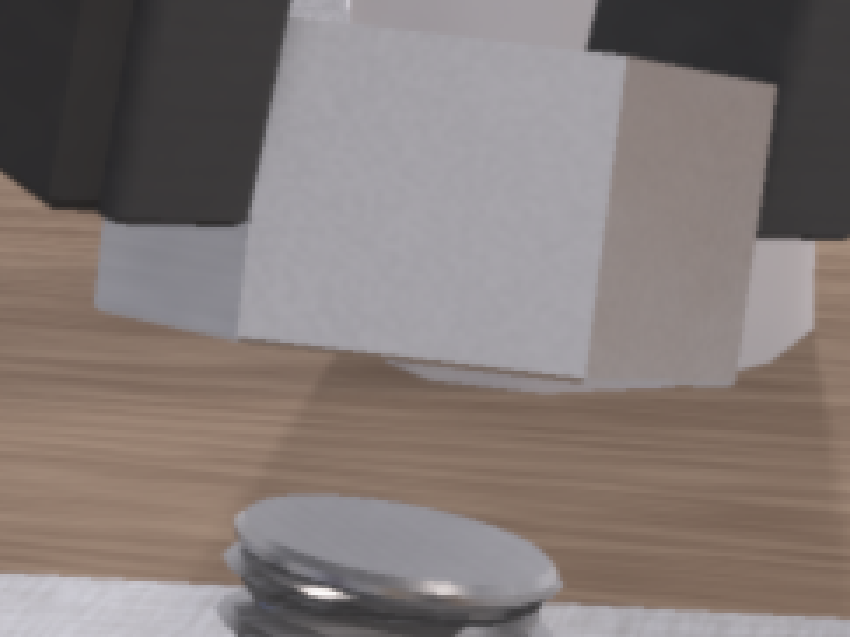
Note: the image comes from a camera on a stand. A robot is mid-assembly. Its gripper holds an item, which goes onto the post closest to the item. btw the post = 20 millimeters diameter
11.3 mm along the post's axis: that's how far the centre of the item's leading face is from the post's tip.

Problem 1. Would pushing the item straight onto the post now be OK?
Not yet. Swing the item's back end 3 degrees to the right and 8 degrees toward the viewer, pivoting on its leading end. Shift the item 1.0 mm to the right and 0.5 mm away from the viewer. Then guide it straight on.
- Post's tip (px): [398, 538]
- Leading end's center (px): [413, 348]
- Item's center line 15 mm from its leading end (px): [445, 83]
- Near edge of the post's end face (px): [392, 576]
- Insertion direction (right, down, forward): [-0.16, 0.94, 0.32]
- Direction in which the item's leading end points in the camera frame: [-0.12, 0.98, 0.19]
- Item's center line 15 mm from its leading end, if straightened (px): [459, 86]
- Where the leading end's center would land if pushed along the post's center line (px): [380, 537]
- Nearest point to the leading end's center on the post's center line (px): [431, 350]
